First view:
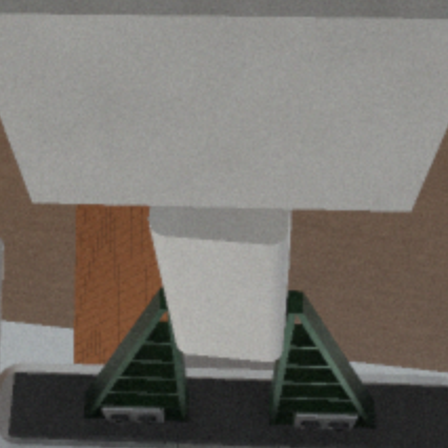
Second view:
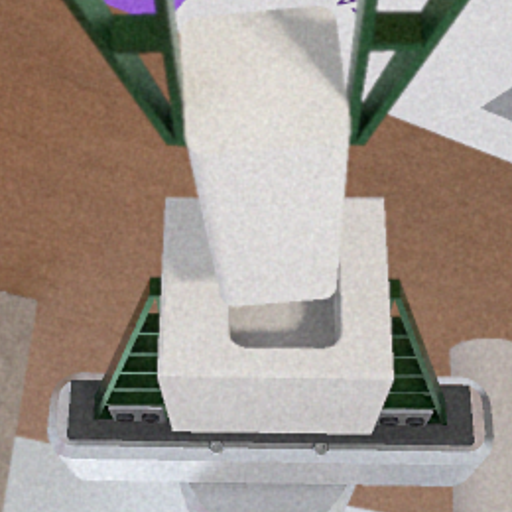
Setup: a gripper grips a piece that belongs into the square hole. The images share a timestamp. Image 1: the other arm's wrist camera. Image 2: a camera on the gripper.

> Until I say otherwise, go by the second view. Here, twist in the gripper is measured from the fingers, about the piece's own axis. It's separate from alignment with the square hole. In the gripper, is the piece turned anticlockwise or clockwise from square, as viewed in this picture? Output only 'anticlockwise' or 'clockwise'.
anticlockwise
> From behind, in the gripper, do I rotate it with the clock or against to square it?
with
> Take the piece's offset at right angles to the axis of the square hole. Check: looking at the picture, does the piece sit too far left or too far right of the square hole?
Too far left
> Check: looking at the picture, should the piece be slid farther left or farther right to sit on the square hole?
Farther right
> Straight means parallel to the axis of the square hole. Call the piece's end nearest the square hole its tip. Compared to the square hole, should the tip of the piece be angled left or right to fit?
Left.
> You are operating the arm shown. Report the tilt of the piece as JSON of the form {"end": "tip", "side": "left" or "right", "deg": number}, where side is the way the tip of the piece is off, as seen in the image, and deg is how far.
{"end": "tip", "side": "right", "deg": 2}
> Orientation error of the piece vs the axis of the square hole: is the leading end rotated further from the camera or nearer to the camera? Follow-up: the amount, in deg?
2 degrees further
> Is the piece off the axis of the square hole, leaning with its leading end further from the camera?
Yes
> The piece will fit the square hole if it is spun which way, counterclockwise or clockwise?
clockwise
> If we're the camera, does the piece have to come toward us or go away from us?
away from us
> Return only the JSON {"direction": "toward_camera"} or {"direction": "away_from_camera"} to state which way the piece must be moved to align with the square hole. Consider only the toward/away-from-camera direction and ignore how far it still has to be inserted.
{"direction": "away_from_camera"}
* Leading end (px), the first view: (223,176)
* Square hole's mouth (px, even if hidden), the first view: (206,86)
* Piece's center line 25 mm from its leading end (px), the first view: (227,233)
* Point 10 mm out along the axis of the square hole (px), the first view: (206,117)
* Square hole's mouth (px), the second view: (284,293)
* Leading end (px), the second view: (274,247)
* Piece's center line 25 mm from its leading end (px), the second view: (270,197)
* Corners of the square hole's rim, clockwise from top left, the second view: (229,242), (338,243), (342,347), (227,346)
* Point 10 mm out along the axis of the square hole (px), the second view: (285,277)
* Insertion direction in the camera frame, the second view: [0.04, 0.44, 0.90]
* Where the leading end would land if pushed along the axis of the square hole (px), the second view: (272,299)
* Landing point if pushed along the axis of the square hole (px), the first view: (225,96)
